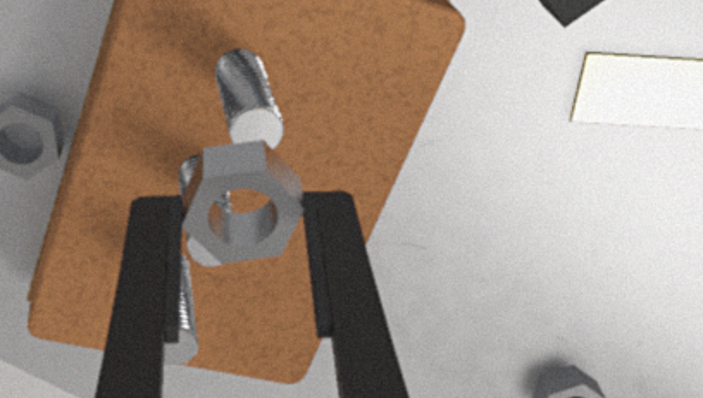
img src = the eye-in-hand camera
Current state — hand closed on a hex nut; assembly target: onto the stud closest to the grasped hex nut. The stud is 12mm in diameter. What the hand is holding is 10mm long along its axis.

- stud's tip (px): [257, 132]
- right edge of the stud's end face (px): [282, 125]
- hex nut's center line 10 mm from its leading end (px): [243, 217]
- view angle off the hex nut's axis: 34°
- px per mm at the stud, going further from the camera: 4.1
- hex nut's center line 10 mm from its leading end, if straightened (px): [248, 213]
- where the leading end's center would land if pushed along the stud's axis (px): [226, 122]
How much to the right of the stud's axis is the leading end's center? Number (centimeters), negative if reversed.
-0.58
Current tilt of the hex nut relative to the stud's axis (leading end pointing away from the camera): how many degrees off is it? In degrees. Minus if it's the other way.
-3
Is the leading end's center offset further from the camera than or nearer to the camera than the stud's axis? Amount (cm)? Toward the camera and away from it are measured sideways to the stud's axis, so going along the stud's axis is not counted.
nearer, 0.41 cm
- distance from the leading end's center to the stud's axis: 0.72 cm
